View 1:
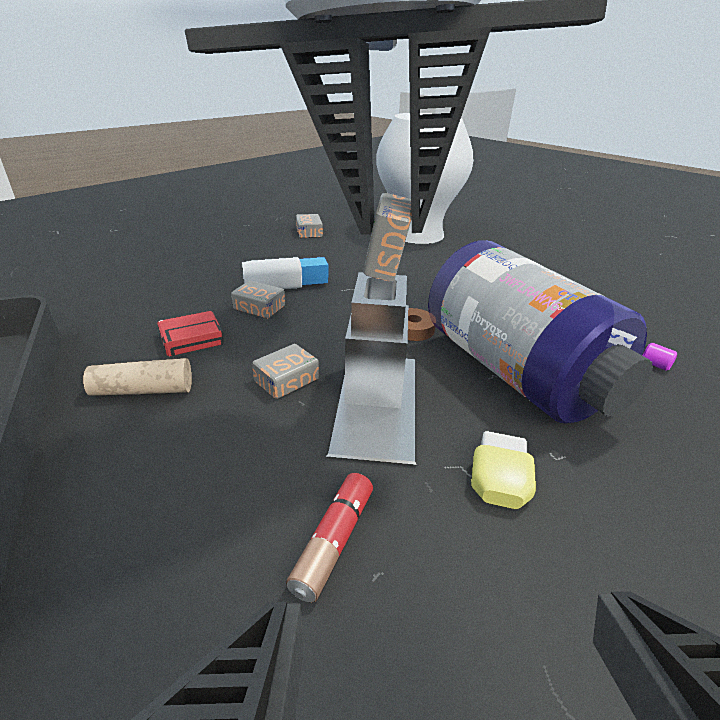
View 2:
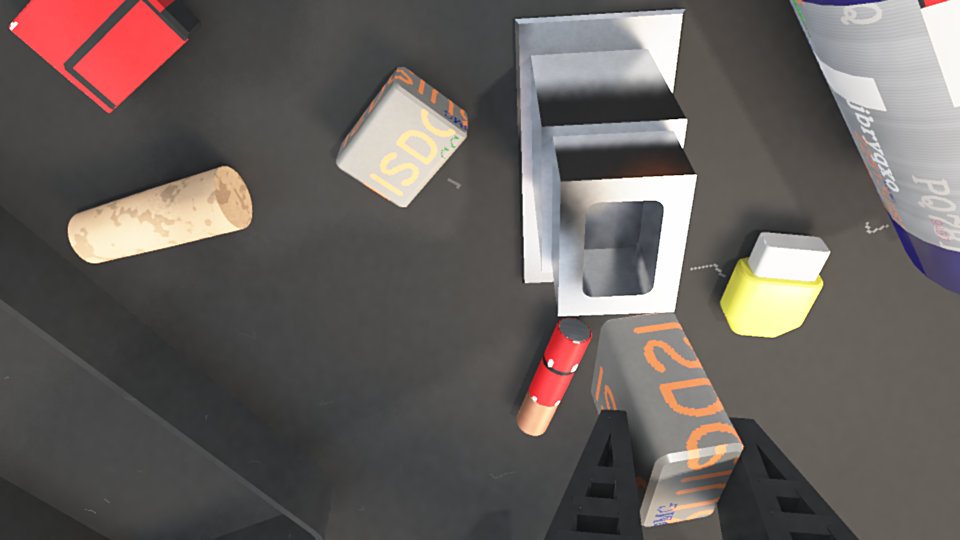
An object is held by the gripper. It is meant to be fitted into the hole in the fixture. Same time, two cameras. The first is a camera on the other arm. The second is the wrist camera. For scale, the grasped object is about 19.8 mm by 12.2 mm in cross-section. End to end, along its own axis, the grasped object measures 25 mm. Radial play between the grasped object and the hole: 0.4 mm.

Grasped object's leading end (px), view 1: [380, 266]
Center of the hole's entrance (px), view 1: [380, 288]
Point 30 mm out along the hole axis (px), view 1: [385, 217]
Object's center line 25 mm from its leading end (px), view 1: [396, 205]
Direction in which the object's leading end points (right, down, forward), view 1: [-0.20, 0.75, 0.63]
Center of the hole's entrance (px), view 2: [621, 251]
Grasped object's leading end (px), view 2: [629, 352]
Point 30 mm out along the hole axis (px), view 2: [656, 381]
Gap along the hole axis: 0.0141 m
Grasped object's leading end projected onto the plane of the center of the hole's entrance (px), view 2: [616, 297]
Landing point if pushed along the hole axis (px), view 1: [378, 299]
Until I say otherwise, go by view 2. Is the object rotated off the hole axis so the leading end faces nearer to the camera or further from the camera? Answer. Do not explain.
Nearer
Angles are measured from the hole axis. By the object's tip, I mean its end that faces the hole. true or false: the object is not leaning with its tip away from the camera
true
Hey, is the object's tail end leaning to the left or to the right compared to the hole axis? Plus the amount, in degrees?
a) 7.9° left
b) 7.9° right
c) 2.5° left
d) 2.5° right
b
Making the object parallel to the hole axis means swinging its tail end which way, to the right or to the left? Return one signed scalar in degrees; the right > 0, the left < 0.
-7.9
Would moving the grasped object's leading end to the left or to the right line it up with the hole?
Right
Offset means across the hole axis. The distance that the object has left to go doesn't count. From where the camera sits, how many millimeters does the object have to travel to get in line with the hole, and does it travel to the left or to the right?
2.8 mm, to the right
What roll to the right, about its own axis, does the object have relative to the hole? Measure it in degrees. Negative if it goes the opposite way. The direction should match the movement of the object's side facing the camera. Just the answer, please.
1.8
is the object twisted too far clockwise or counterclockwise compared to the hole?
clockwise
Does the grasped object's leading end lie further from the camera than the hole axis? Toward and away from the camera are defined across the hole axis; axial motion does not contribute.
Yes
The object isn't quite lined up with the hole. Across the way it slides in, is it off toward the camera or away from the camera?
away
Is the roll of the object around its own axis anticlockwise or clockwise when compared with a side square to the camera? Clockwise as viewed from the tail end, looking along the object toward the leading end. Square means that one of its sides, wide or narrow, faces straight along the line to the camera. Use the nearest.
Clockwise
